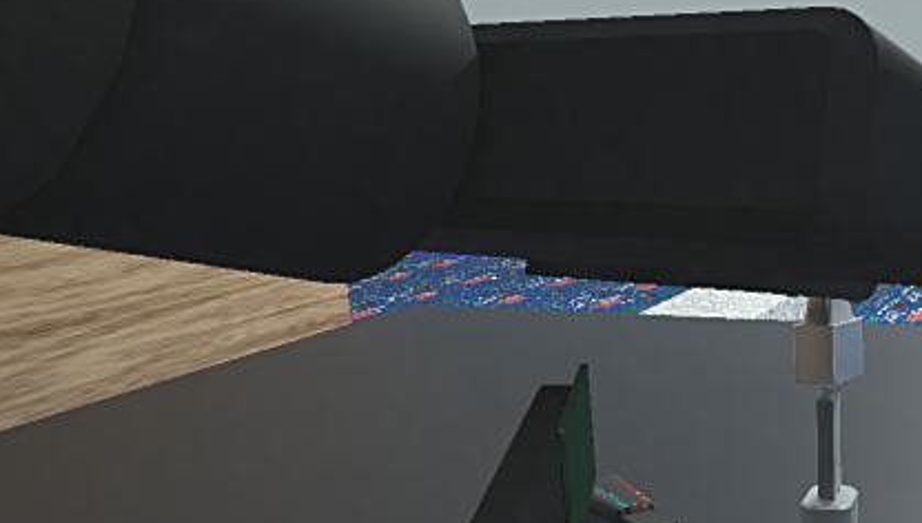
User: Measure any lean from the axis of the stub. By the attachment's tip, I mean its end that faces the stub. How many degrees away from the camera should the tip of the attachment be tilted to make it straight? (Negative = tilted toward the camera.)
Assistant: 5°

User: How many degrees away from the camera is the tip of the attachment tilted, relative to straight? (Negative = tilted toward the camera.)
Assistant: -5°

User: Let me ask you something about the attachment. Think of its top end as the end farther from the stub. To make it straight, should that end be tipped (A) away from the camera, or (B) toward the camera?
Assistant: B
